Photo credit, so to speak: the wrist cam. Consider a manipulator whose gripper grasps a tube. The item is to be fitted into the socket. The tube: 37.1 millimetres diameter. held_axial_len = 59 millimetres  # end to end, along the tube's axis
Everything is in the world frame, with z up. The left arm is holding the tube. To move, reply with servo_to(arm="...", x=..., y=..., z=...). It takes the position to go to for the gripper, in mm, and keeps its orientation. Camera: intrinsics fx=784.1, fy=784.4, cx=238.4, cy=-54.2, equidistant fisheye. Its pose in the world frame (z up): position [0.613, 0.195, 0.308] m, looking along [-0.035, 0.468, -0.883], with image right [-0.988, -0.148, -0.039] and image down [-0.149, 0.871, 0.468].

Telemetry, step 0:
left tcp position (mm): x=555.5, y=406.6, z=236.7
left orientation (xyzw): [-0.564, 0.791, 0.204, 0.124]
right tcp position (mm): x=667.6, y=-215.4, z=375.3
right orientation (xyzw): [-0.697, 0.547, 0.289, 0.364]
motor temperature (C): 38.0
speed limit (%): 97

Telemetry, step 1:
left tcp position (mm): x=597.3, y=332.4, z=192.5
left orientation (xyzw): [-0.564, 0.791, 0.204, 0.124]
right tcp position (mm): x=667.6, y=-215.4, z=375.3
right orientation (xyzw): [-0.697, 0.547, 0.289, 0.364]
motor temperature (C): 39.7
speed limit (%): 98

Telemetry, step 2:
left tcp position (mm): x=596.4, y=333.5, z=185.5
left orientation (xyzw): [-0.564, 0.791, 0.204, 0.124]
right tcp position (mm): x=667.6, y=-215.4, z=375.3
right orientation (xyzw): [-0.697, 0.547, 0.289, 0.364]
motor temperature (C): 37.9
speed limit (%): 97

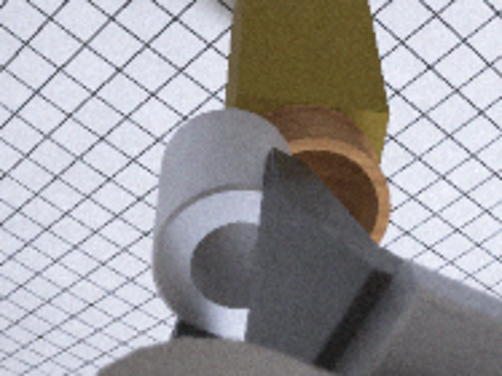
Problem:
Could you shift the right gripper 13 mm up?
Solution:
servo_to(arm="right", x=667.6, y=-215.4, z=388.3)

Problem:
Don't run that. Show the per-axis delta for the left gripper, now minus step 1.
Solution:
x=-0.9, y=1.1, z=-7.0

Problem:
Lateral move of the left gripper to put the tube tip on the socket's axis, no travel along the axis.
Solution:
servo_to(arm="left", x=569.8, y=342.5, z=190.0)

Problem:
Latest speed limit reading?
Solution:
97%
